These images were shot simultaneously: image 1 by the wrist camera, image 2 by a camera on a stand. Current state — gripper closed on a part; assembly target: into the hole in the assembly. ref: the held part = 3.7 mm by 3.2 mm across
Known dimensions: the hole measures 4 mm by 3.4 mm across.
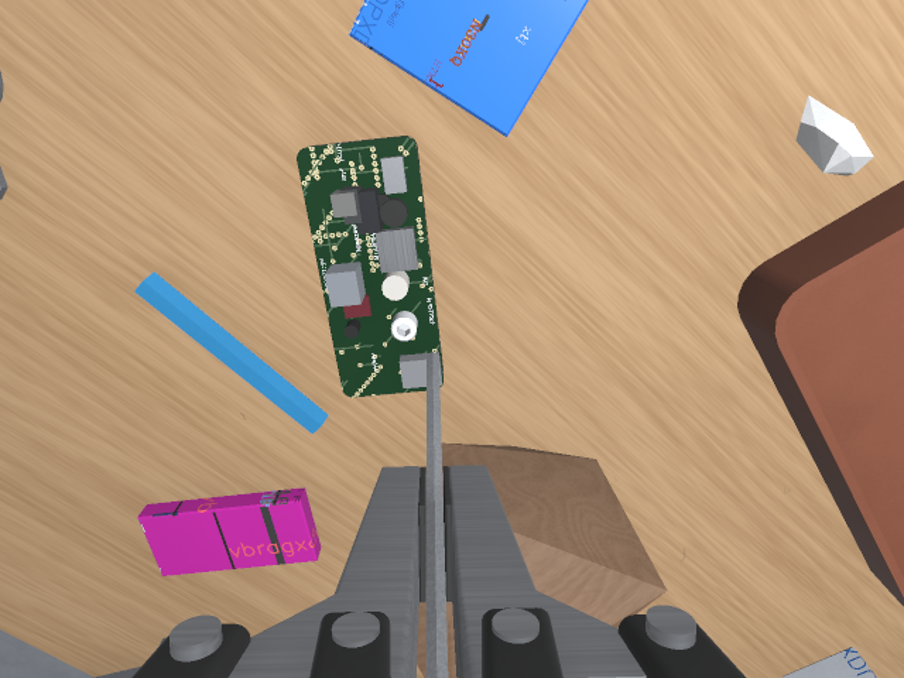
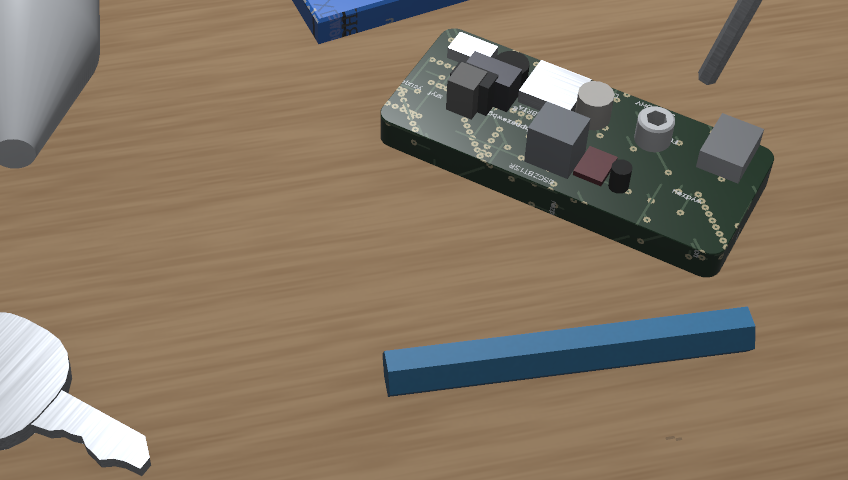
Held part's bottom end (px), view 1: (432, 357)
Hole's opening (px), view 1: (403, 330)
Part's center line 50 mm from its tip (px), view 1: (434, 521)
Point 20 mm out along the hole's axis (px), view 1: (397, 362)
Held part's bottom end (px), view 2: (706, 78)
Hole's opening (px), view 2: (656, 118)
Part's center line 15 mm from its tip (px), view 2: (737, 22)
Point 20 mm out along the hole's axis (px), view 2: (673, 35)
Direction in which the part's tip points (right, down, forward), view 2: [-0.20, 0.55, 0.81]
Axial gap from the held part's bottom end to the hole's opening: 6.6 mm
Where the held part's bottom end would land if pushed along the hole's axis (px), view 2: (700, 104)
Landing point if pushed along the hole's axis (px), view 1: (433, 346)

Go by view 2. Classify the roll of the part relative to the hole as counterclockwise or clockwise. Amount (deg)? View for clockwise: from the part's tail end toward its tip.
Clockwise, 6°

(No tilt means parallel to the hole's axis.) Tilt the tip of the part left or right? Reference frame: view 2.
Right

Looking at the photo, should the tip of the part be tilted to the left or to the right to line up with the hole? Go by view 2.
To the right.

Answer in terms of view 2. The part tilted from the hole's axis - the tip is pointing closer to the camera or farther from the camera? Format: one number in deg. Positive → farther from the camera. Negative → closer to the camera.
+3

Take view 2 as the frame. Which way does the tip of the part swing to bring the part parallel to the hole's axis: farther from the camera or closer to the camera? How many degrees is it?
Closer, 3°

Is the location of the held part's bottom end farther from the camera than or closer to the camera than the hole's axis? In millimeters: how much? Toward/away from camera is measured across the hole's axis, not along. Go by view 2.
Farther, 5.7 mm

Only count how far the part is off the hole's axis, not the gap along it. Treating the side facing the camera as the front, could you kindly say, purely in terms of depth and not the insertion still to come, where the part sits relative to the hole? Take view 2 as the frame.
Behind it

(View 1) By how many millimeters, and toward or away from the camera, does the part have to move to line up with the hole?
3.8 mm toward the camera.

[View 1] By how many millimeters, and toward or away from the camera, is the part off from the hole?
3.8 mm away from the camera.
